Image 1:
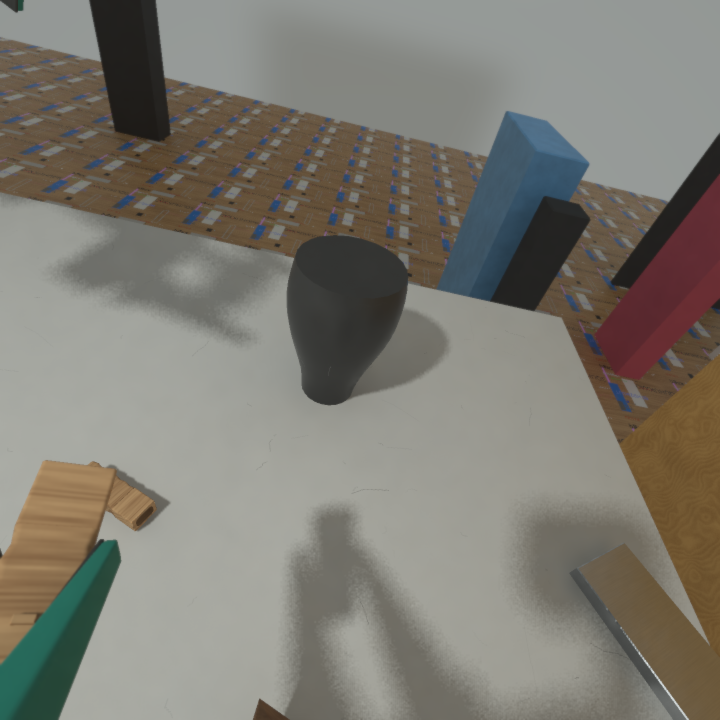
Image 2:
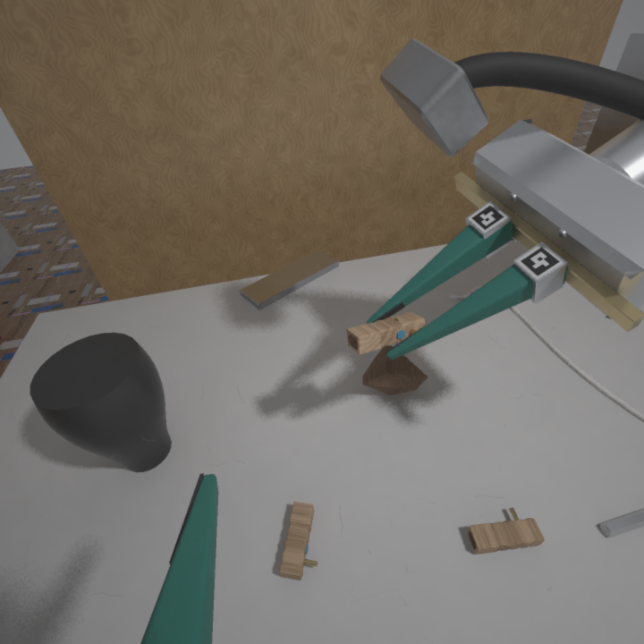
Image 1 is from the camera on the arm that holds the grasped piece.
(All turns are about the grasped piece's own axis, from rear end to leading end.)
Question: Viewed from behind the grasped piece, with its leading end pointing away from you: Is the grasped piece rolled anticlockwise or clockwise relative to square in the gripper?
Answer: Clockwise
